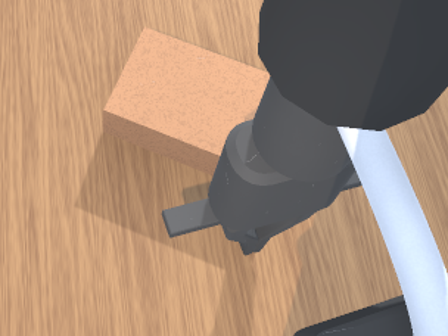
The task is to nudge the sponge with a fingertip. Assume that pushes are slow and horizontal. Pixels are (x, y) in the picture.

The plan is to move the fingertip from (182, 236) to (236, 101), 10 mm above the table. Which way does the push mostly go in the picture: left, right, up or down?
up

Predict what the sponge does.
It slides, and turns counterclockwise by about 45° (seen from above).
